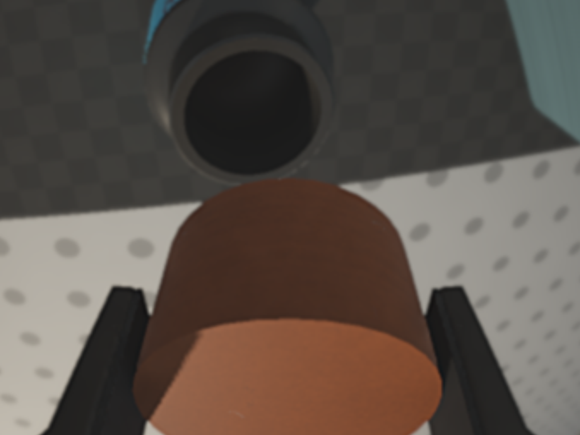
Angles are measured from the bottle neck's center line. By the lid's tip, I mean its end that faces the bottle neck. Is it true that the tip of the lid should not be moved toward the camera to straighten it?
No
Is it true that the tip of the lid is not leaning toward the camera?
Yes
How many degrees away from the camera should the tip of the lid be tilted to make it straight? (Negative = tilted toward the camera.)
-4°
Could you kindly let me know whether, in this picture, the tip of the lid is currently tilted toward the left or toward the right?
The tip is tilted toward the right.
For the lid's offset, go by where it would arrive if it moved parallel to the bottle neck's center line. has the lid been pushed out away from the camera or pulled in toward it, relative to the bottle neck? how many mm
pushed out away from the camera, 13.9 mm
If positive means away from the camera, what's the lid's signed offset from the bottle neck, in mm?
+13.9 mm
